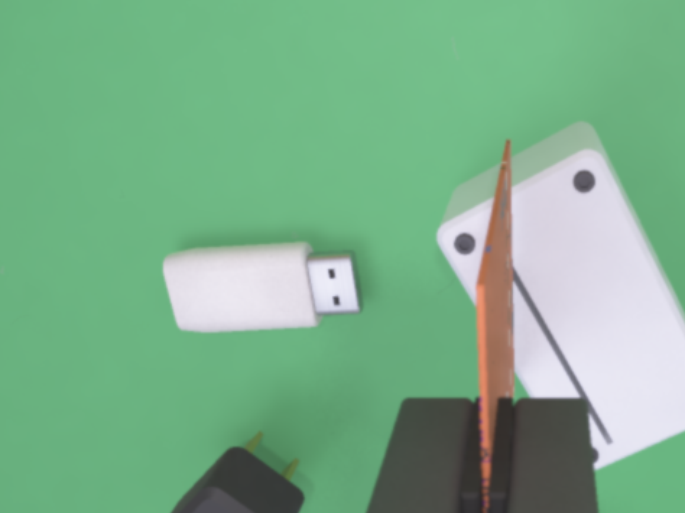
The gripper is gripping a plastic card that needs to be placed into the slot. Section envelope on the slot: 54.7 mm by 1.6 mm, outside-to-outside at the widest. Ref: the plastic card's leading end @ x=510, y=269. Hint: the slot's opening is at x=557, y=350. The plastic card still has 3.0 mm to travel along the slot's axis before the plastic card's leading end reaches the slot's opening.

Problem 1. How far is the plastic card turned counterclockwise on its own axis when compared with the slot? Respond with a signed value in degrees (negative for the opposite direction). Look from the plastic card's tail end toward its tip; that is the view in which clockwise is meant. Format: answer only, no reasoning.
-28
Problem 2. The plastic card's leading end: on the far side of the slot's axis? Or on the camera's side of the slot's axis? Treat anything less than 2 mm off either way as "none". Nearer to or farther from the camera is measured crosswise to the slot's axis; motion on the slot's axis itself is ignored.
Camera's side
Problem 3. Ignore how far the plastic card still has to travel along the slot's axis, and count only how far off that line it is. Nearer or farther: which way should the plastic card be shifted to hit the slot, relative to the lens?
Farther
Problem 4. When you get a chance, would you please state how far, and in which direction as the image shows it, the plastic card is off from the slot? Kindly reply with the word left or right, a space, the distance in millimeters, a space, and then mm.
left 11 mm
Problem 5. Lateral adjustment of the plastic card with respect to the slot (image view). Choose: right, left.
Right
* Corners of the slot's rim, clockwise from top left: x=496, y=252, x=503, y=248, x=612, y=440, x=606, y=442
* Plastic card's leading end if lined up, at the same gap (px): x=557, y=356
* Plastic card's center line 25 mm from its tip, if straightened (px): x=506, y=312
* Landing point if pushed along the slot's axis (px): x=511, y=264
